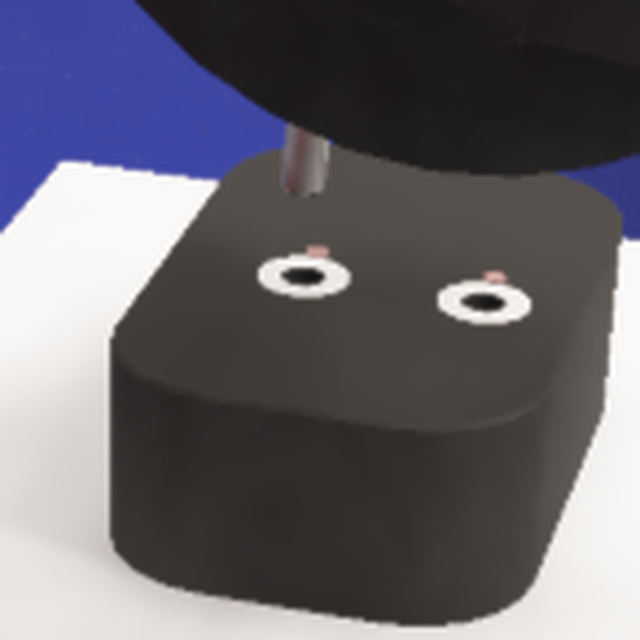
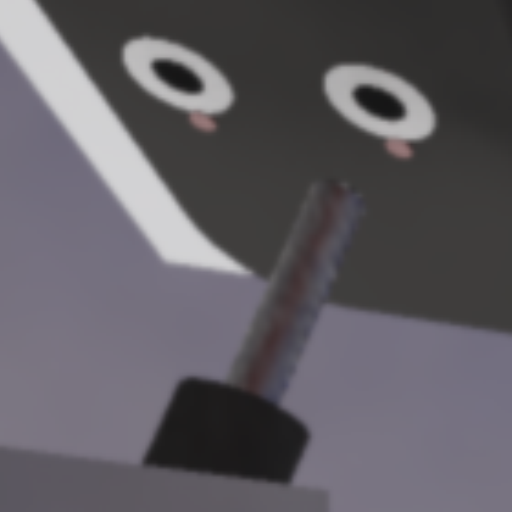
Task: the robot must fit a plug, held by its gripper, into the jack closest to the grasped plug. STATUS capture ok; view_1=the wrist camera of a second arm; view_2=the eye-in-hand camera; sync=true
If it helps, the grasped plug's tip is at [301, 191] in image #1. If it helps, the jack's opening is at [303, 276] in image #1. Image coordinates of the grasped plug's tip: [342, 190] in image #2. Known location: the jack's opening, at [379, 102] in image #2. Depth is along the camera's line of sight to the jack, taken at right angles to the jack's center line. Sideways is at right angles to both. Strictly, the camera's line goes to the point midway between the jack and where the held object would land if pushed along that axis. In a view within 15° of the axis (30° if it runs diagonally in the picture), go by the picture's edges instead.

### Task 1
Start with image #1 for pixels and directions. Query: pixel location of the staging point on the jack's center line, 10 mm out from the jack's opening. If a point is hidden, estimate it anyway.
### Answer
[307, 172]
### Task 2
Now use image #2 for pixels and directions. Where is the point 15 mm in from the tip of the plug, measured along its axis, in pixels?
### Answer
[261, 372]
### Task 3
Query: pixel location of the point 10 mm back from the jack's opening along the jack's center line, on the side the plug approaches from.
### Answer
[332, 212]
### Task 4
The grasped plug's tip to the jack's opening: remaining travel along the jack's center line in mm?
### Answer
8 mm
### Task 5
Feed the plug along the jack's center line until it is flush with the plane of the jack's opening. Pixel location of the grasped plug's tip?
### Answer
[381, 97]
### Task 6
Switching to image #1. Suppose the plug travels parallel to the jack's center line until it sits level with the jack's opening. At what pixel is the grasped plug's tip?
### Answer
[297, 278]
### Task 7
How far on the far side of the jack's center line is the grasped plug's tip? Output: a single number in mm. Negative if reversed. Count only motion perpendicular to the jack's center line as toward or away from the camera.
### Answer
-1
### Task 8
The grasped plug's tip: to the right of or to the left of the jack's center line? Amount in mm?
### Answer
1 mm left
